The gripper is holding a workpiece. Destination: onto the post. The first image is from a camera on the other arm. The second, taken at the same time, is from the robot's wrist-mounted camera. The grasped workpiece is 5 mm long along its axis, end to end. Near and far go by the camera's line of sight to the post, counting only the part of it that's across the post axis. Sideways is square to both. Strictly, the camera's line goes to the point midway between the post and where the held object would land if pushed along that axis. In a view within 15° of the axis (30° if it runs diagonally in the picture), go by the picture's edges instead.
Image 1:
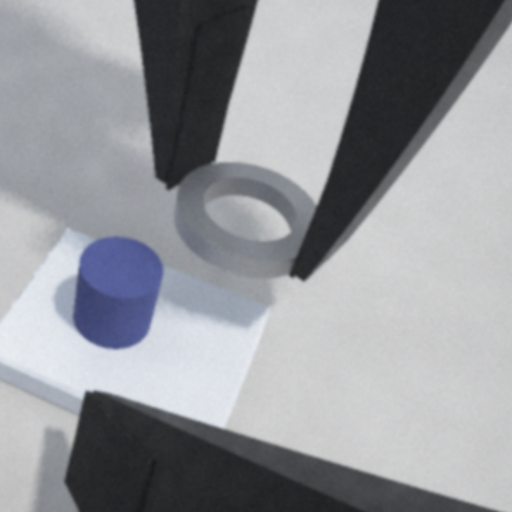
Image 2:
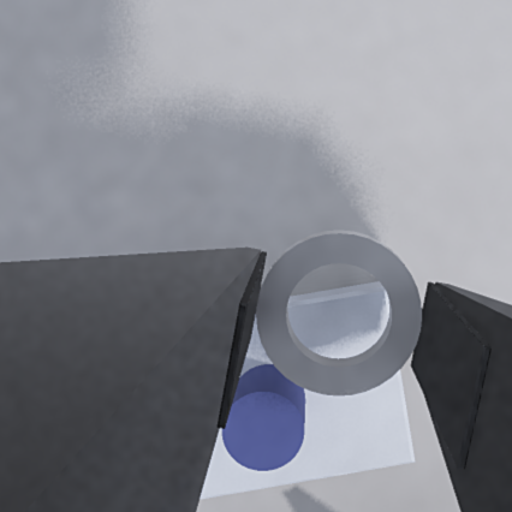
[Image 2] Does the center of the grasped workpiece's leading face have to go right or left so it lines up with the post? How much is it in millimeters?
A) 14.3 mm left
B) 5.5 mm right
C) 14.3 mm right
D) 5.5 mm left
A
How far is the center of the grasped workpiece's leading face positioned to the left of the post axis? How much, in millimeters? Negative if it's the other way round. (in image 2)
-14.3
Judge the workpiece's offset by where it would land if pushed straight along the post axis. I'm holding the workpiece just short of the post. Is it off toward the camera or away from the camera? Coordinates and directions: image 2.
It's off toward the camera.
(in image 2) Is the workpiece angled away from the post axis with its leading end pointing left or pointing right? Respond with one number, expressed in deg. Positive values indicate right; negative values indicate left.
1
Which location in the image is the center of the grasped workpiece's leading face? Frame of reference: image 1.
(245,225)
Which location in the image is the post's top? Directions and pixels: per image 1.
(121,266)
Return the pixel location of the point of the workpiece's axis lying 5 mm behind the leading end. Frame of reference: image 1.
(250,208)
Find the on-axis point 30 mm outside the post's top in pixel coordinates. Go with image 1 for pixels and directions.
(140,148)
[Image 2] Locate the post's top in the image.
(263,431)
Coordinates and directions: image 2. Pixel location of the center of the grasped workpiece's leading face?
(338,308)
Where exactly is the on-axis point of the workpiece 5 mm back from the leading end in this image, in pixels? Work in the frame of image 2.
(339,315)
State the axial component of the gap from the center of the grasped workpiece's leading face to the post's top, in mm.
1.7 mm
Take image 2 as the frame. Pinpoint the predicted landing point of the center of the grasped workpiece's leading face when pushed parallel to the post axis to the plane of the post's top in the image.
(338,306)
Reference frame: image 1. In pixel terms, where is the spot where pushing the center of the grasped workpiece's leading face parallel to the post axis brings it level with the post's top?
(243,231)
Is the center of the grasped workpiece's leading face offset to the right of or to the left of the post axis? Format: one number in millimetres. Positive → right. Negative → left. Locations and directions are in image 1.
23.7
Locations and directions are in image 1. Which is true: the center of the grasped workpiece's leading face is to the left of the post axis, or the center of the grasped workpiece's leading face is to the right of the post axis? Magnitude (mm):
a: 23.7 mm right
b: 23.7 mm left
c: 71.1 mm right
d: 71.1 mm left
a
